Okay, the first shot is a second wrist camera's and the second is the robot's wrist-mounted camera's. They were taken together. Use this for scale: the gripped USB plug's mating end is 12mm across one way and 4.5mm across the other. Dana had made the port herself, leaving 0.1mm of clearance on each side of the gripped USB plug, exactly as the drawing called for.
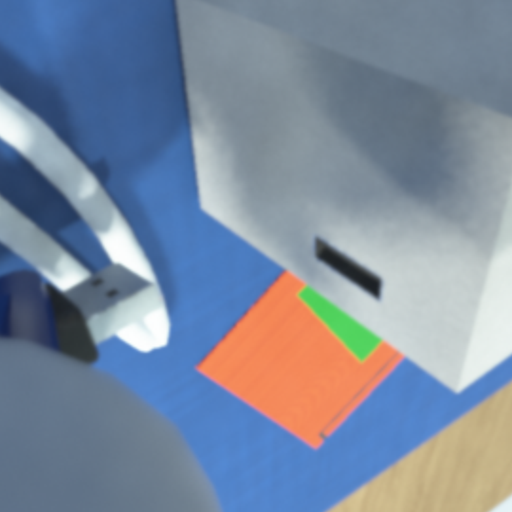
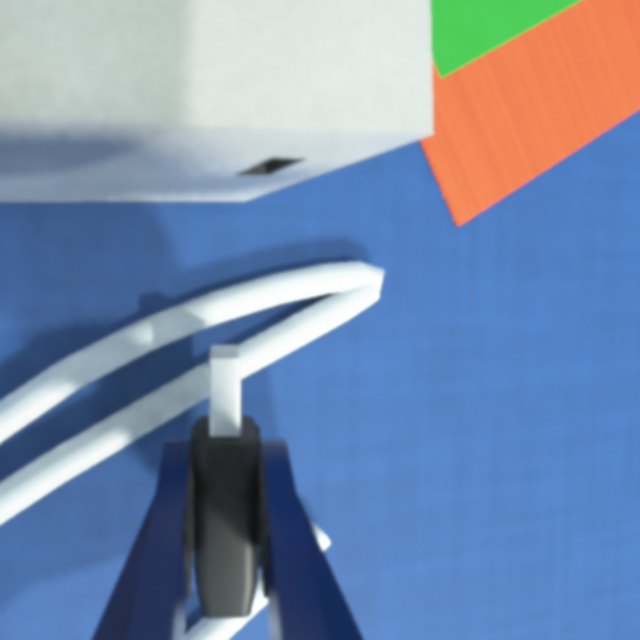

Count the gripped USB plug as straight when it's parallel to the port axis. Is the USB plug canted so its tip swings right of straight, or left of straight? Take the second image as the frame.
Right
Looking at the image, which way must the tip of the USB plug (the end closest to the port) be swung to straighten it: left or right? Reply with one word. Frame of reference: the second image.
left
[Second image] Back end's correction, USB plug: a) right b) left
a
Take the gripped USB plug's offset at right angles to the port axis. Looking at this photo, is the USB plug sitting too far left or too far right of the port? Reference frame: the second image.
It's sitting too far left.
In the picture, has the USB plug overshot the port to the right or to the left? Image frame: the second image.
It has overshot to the left.
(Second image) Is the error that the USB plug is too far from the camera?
Yes
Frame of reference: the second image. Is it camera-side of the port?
No.
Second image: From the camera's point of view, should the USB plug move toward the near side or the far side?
Toward the near side.
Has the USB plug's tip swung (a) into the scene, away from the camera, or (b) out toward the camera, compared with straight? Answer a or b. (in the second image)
b
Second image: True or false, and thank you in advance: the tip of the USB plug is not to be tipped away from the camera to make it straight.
False
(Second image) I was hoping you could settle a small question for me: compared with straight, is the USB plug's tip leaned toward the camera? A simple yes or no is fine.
Yes
